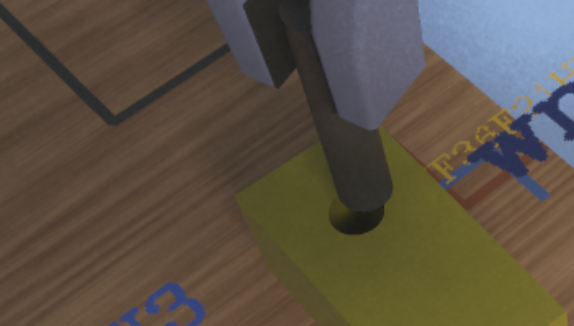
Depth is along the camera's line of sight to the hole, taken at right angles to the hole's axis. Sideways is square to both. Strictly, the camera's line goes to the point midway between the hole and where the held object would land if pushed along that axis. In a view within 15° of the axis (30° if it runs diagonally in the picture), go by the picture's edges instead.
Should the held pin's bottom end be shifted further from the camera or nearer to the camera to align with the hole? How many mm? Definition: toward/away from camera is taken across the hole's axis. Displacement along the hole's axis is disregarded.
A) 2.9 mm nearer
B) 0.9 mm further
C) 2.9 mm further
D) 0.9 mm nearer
A

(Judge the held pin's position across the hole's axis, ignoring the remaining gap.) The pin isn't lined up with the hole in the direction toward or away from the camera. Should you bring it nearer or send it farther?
Nearer
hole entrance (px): [356, 211]
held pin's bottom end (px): [365, 189]
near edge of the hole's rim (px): [363, 233]
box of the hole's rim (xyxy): [328, 189, 384, 235]
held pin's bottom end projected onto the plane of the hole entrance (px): [367, 197]
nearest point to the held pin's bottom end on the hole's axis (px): [353, 203]
